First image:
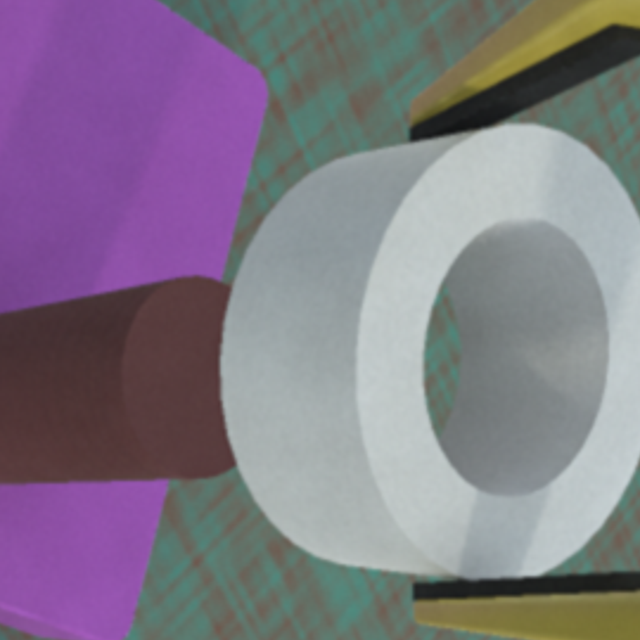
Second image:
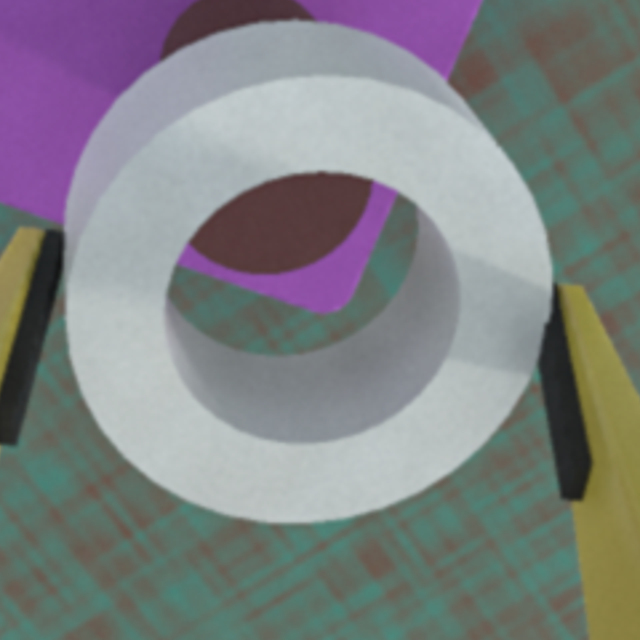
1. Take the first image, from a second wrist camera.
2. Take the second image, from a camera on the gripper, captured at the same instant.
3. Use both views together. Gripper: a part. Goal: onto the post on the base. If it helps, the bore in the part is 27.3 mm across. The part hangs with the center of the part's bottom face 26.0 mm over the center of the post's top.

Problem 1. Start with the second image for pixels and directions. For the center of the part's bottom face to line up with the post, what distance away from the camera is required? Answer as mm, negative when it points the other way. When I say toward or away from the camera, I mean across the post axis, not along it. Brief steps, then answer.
The second image: leading end at [286, 235], post at [266, 174]
The first image: leading end at [375, 363], post at [199, 377]
Let g be the gap along the axis, d the offset away from the second image's camera, and s the offset to the right in the second image
s ≈ 0.8 mm
In the second image it looks 6.5 mm out along the axis: 0.3 g + 0.95 d - 0.01 s = 6.5
In the first image it looks 18.9 mm out along the axis: 0.68 g - 0.72 d + 0.09 s = 18.9
Solving: g = 26.2 mm, d = -1.4 mm
=> 1.4
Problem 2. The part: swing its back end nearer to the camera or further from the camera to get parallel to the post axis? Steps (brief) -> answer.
Leading end at [286, 235]
10 mm back along its center line: [300, 274]
If it were straight, that would be at [293, 269]
The difference has a component of 5.9 px further from the camera
At about 9.73 px/mm, that's 5.9 / 9.73 = 0.6 mm
Its back end leans asin(0.6 / 10) = 3° that way, so its leading end points nearer to the camera
=> Nearer
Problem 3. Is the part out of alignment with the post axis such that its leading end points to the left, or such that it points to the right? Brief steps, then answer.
Leading end at [286, 235]
10 mm back along its center line: [300, 274]
If it were straight, that would be at [293, 269]
The difference has a component of 5.6 px to the right
At about 10.44 px/mm, that's 5.6 / 10.44 = 0.5 mm
Its back end leans asin(0.5 / 10) = 3° that way, so its leading end points to the left
=> Left
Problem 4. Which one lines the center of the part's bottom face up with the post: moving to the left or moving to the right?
Left
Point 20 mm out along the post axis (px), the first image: [323, 363]
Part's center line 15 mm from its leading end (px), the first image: [488, 360]
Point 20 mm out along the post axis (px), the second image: [277, 230]
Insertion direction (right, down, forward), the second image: [-0.09, -0.35, 0.93]
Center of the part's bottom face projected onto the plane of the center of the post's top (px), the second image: [270, 161]
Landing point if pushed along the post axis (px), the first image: [209, 381]
